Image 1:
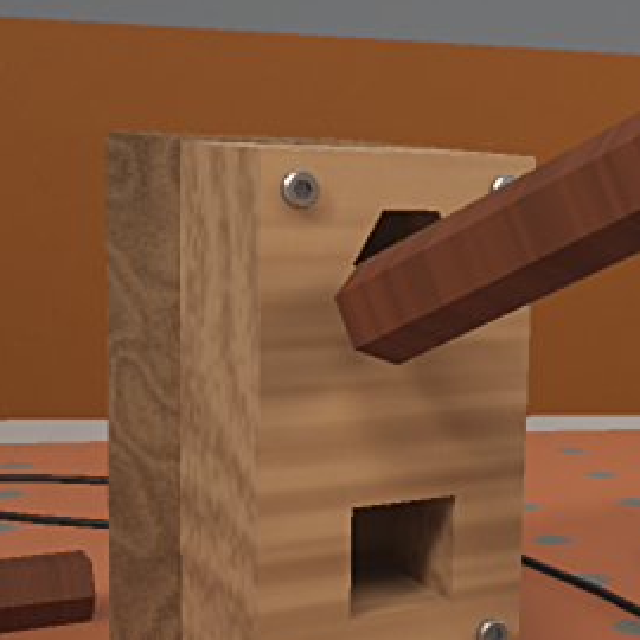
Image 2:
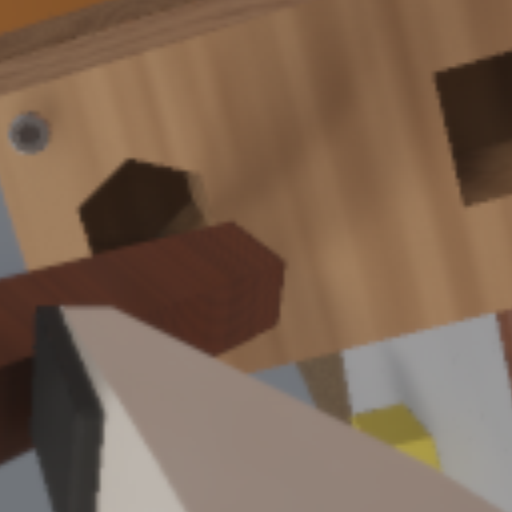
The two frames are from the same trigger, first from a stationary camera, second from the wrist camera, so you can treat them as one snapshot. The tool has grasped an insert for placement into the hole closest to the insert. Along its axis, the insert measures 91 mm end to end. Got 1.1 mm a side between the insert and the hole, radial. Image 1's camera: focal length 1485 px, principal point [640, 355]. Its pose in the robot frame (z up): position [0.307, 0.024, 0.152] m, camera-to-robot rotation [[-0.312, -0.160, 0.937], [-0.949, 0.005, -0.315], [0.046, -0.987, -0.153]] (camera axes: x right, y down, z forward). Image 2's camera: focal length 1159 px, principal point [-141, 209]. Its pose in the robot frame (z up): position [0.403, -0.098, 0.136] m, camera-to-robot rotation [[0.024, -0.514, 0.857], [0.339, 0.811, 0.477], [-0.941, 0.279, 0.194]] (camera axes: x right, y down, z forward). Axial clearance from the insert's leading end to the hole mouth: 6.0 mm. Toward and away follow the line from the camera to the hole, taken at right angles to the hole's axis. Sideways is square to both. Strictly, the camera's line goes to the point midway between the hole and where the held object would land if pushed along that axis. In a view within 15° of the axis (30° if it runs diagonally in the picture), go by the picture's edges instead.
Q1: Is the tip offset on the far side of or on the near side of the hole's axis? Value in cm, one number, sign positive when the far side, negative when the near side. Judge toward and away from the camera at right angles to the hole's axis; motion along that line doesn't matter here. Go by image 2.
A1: 0.93
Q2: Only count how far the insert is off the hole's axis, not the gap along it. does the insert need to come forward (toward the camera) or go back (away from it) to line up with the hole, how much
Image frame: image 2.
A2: forward, 9.3 mm
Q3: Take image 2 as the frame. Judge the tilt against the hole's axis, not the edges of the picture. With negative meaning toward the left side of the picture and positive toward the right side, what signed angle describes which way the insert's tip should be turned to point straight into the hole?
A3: -22°
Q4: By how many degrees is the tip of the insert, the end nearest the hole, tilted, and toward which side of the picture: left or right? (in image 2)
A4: 22° to the right
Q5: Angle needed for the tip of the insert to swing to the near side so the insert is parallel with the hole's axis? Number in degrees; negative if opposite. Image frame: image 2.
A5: 22
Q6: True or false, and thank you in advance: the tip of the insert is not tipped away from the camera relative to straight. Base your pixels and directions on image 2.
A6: False
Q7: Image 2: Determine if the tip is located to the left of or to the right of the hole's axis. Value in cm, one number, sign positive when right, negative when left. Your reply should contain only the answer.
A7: 0.53
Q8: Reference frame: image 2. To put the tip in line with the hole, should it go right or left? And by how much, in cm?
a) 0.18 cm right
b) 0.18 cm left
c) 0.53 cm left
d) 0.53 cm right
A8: c
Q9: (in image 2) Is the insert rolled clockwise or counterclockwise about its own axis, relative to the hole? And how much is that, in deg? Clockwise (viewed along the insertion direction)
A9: 20 degrees clockwise
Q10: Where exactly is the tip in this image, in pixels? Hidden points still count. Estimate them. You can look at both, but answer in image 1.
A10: [376, 315]
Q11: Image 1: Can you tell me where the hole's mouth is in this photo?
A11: [409, 263]
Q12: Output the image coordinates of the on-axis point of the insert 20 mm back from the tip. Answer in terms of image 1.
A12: [469, 268]
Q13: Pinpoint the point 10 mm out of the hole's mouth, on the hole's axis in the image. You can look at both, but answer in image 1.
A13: [440, 270]
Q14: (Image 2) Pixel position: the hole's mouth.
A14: [147, 224]
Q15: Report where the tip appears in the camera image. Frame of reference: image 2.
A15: [226, 283]
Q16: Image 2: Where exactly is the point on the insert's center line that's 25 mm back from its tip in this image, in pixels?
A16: [145, 313]
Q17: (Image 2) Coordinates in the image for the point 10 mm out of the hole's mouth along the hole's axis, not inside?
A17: [157, 246]
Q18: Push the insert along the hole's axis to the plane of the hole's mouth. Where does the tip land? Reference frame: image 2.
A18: [218, 268]
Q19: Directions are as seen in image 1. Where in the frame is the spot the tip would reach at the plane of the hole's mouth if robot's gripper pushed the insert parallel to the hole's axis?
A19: [358, 310]
